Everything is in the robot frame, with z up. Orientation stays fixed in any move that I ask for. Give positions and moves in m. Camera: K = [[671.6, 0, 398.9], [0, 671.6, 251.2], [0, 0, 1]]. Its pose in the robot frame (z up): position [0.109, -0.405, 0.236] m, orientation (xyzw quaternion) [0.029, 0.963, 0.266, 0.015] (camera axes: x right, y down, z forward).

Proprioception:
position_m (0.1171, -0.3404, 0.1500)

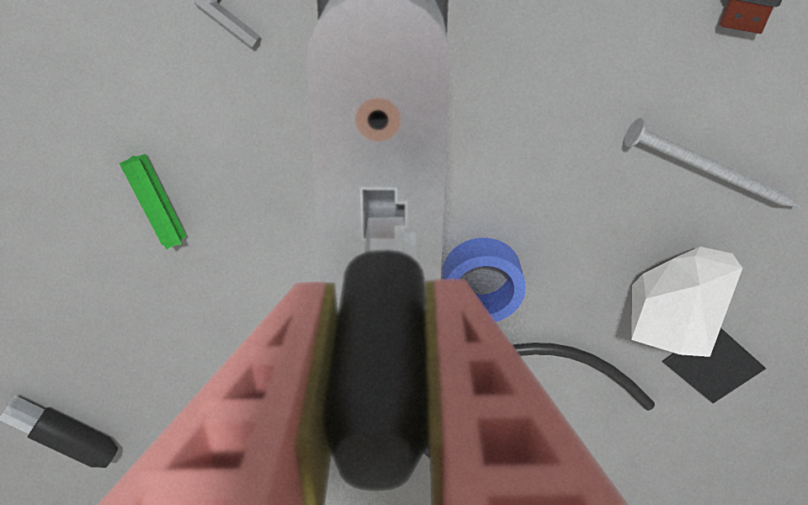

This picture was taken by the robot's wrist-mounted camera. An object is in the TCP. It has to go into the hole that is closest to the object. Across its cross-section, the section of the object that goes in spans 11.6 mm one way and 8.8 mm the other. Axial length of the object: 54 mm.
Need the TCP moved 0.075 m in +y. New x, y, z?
(0.1171, -0.2654, 0.1500)
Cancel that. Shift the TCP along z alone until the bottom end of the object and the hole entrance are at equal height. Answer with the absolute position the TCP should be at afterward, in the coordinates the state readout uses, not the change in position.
(0.1171, -0.3404, 0.1325)
